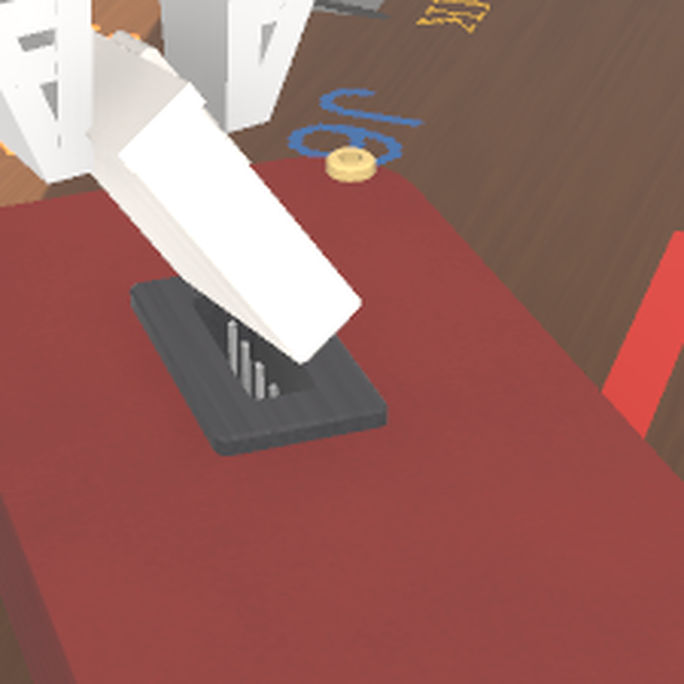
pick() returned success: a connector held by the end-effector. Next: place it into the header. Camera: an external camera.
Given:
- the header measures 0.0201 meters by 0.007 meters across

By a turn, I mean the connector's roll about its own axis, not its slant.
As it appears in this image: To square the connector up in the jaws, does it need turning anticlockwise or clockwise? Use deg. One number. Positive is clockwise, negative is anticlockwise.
-3
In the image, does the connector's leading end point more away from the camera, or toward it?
away
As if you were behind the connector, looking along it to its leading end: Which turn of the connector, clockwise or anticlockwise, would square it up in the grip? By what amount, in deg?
3° anticlockwise
